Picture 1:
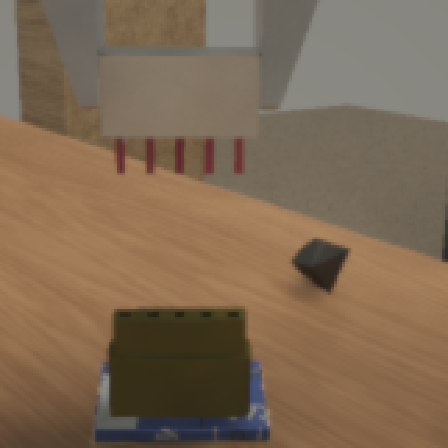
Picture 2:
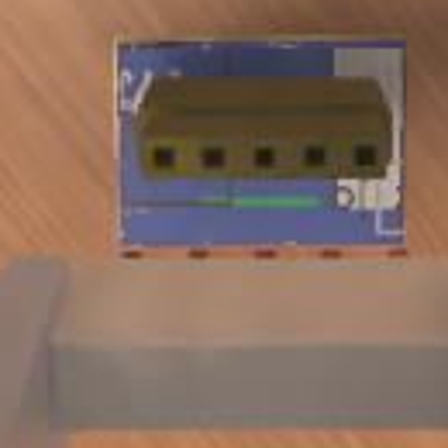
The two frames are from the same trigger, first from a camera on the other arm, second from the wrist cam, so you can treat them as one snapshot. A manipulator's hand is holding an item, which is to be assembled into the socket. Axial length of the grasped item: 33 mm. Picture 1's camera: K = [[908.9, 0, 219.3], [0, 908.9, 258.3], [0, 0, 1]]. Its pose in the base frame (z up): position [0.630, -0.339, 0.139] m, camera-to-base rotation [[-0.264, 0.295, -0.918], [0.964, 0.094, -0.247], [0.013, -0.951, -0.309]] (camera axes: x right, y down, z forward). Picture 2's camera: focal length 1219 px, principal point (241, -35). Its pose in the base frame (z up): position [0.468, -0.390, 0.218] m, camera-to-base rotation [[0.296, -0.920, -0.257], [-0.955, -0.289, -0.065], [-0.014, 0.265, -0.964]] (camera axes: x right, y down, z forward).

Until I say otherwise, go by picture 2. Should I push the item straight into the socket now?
Yes. It's lined up and straight, so guide it straight in.
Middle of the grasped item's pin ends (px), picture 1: (179, 172)
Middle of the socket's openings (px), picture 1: (179, 313)
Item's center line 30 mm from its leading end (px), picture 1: (179, 63)
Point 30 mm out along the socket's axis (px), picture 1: (179, 220)
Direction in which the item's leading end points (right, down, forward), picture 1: [-0.02, 0.90, 0.44]
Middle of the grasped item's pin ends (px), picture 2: (265, 259)
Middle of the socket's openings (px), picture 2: (264, 157)
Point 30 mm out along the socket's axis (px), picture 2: (264, 220)
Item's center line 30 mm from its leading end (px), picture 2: (266, 371)
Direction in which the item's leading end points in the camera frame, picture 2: [0.02, -0.12, 0.99]
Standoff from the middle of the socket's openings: 45 mm
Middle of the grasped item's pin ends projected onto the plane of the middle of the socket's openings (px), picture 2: (264, 157)
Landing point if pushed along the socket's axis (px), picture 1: (179, 313)

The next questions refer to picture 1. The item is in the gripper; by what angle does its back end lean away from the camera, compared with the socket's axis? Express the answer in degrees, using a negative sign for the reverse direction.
0
